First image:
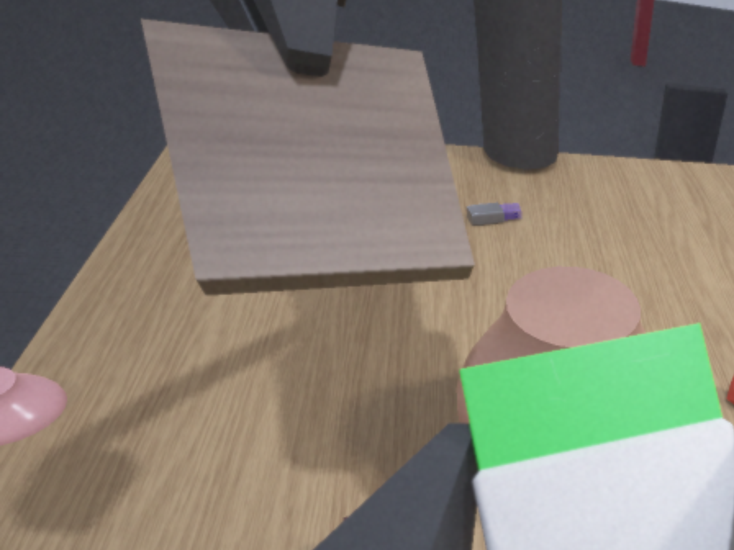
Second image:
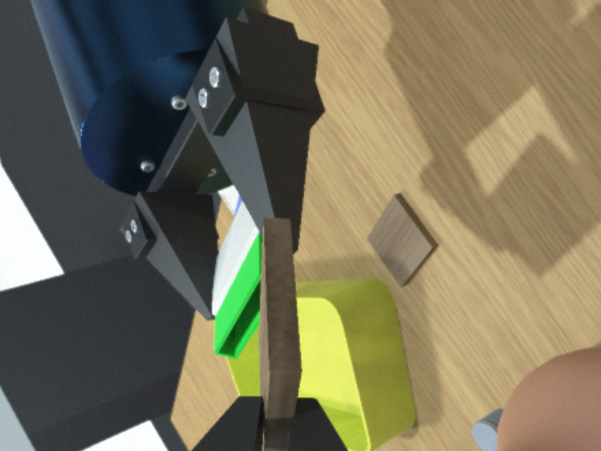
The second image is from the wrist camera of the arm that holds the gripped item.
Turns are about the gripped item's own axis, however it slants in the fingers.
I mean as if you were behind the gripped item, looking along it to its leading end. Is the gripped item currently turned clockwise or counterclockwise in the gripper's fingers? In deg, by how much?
Clockwise, 7°
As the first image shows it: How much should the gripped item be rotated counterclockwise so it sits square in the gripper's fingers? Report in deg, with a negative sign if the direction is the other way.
-7
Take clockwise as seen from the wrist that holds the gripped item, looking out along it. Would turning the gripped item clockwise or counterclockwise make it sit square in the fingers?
Counterclockwise
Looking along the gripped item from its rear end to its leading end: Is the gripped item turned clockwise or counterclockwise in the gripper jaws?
Clockwise
